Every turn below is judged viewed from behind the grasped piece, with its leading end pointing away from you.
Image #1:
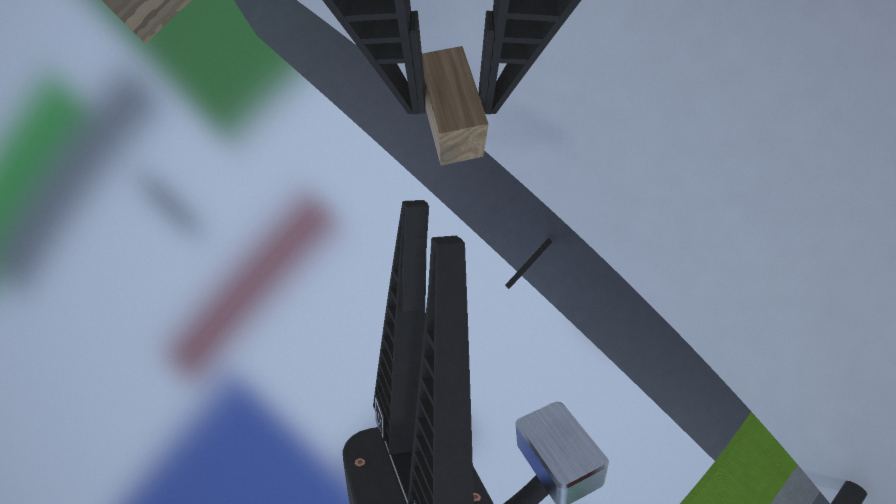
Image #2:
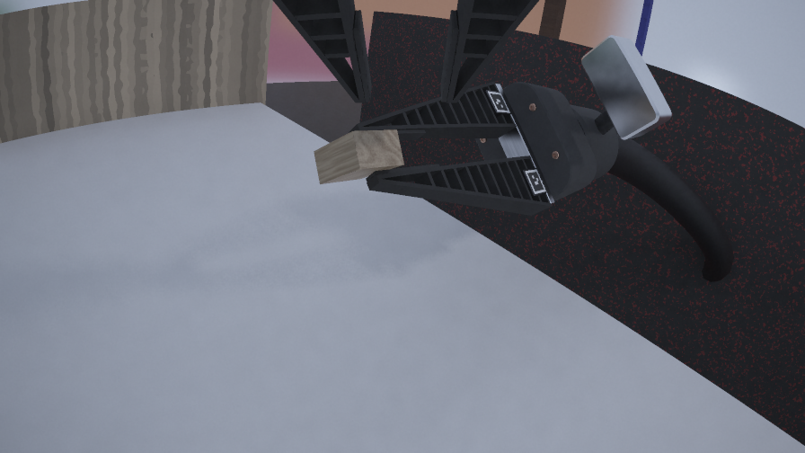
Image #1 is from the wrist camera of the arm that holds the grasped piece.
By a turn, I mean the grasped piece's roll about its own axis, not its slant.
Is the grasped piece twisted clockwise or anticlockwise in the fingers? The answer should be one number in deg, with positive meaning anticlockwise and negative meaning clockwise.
14

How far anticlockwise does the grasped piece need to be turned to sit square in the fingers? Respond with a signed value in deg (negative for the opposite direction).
-14

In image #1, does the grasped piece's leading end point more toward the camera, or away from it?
away
